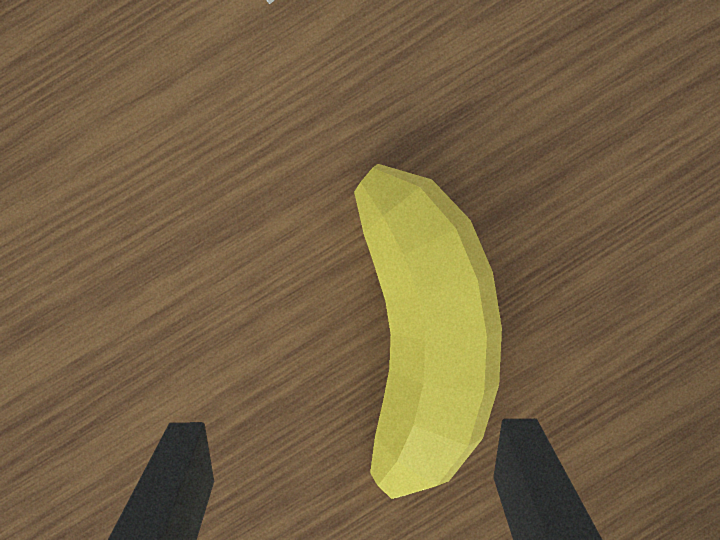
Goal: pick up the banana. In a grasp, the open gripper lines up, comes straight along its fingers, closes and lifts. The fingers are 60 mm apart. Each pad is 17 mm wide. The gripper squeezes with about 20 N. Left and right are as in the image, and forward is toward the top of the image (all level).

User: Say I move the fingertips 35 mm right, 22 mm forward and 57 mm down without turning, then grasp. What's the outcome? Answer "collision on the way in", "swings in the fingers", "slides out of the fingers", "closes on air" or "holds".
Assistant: holds

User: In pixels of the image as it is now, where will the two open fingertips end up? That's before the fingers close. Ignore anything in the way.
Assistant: [368, 318] and [555, 317]

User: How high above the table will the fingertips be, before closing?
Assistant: 15 mm
